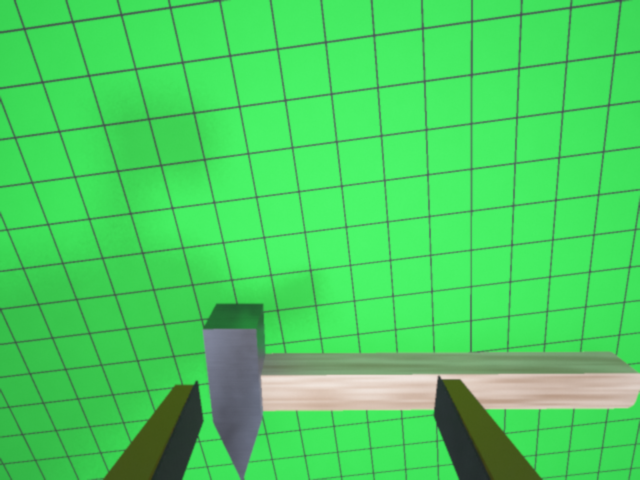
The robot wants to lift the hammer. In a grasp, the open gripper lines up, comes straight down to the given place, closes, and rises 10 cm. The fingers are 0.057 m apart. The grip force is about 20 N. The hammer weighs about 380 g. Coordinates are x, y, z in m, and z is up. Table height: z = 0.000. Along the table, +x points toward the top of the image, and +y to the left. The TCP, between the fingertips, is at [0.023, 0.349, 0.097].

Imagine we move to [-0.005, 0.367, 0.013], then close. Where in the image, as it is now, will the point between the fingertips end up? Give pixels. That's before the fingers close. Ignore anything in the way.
[278, 319]

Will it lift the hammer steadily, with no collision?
No.

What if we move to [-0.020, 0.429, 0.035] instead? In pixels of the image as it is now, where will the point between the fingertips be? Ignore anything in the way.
[133, 376]

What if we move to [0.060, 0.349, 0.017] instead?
[316, 187]

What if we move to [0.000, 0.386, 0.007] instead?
[240, 303]
